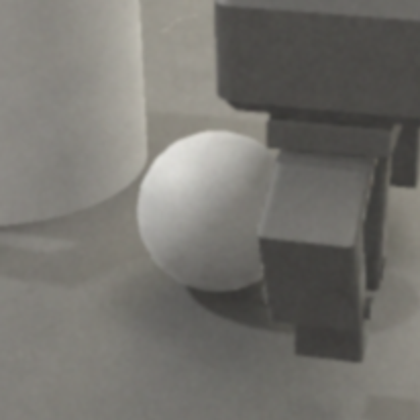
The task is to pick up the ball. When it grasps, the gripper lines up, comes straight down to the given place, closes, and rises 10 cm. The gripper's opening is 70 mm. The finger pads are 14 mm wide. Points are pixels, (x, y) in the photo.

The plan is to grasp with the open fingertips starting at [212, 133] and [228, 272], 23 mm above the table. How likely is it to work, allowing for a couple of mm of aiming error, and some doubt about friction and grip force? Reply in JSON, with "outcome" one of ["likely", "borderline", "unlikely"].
{"outcome": "likely"}
